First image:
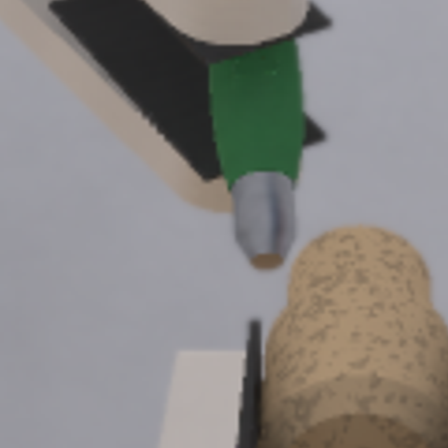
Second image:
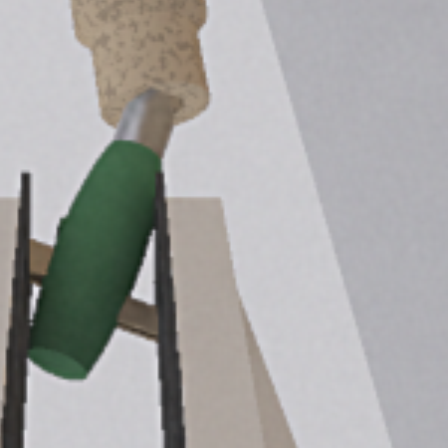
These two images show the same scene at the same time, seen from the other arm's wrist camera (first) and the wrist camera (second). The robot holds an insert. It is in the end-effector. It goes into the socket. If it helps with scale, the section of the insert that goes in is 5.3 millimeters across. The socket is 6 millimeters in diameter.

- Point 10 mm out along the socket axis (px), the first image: x=359, y=222
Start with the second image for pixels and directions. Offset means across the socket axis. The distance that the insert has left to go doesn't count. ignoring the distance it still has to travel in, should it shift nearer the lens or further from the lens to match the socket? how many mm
further from the lens, 7.7 mm
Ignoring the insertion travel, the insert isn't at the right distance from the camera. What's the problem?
It's too close to the camera.
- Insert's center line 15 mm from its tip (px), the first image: x=258, y=113
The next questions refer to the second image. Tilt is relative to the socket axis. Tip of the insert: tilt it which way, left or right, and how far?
26° to the left
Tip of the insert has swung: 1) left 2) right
2
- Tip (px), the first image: x=267, y=261
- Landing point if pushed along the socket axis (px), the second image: x=153, y=75
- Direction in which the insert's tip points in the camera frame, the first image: [0.09, 0.77, -0.64]
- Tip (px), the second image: x=157, y=96
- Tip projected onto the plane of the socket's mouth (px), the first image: x=266, y=277
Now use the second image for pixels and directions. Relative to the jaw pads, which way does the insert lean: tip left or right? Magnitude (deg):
19° right
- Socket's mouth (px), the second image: x=155, y=107
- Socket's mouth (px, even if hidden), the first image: x=359, y=286
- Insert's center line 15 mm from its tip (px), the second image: x=108, y=226
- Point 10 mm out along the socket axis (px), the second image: x=171, y=197
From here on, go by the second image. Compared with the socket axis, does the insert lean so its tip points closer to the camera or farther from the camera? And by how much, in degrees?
10° farther
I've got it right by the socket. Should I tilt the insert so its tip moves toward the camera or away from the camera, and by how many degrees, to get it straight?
Tip toward the camera, 10°
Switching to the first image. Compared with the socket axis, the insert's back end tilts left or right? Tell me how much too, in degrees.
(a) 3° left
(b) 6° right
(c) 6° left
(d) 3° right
c
